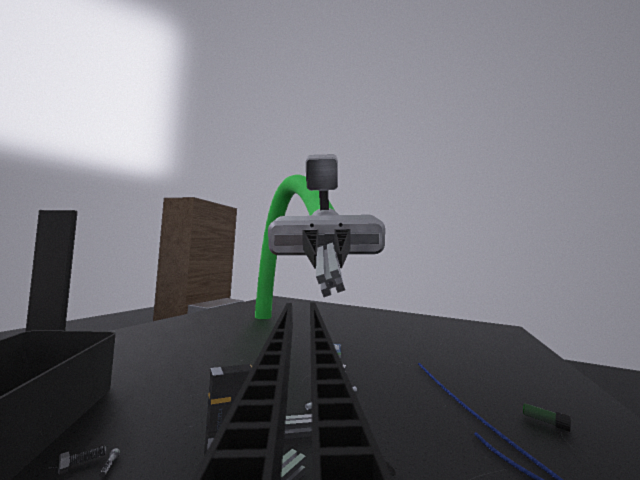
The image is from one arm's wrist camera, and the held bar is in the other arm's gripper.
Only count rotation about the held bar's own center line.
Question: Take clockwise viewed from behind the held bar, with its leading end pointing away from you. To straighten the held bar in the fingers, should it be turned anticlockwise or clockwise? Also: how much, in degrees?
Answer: anticlockwise, 19 degrees

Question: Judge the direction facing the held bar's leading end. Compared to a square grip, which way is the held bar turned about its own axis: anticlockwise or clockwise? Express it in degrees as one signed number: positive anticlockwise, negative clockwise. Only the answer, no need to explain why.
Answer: 19

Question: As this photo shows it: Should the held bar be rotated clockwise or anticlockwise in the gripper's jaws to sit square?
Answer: clockwise

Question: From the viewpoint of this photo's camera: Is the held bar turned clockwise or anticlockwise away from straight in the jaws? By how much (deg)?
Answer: anticlockwise, 19 degrees
